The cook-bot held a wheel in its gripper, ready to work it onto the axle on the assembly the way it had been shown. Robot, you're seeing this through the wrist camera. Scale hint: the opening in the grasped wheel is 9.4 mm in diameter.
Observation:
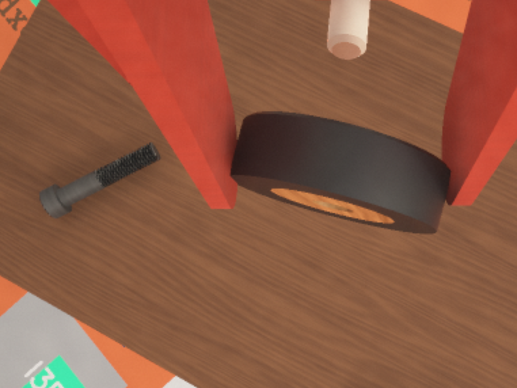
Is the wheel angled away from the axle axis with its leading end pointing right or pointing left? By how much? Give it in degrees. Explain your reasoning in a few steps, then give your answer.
Leading end at (347, 147)
10 mm back along its center line: (336, 192)
If it were straight, that would be at (344, 190)
The difference has a component of 7.8 px left
At about 4.67 px/mm, that's 7.8 / 4.67 = 1.7 mm
Its rear end leans asin(1.7 / 10) = 10° that way, so its leading end points right
=> Right, 10°
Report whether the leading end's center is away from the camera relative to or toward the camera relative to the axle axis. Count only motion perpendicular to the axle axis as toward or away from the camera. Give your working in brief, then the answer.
Leading end at (347, 147), axle at (346, 50)
Gap along the axis ≈ 25.7 mm
Pushed straight on, it lands at (356, 43)
Its miss has a component of 8.2 px toward the camera
Scale that way ≈ 2.64 px/mm
Offset = 8.2 / 2.64 = 3.1 mm
=> Toward
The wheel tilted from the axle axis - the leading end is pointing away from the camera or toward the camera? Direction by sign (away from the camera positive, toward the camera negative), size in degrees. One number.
-16
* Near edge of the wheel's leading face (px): (345, 121)
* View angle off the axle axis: 56°
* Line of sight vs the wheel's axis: 79°
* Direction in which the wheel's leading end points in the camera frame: [0.25, -0.97, -0.02]
